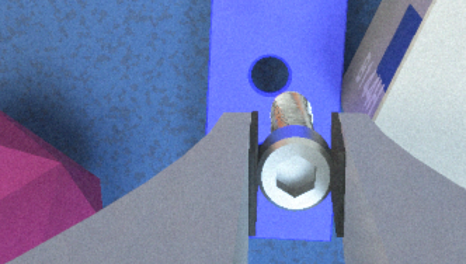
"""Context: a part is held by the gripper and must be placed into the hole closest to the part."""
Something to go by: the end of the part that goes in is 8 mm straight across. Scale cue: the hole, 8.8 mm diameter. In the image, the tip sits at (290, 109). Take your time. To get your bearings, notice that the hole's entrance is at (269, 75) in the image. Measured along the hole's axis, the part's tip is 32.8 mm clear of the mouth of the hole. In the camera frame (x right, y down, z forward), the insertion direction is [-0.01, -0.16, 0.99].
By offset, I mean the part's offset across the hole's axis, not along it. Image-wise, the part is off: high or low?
High
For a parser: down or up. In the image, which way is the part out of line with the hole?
up
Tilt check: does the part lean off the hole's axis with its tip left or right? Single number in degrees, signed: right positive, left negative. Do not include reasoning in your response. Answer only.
0
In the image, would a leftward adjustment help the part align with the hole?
Yes
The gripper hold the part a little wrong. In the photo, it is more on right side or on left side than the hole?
Right side
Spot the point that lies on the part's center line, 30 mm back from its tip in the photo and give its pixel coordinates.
(295, 164)
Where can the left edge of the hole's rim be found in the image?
(251, 75)
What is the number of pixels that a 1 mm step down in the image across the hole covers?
4.2
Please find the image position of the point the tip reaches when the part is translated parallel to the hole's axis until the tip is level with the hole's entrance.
(287, 67)
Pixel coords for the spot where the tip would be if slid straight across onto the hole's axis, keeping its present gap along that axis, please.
(269, 119)
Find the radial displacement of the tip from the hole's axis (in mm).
5 mm
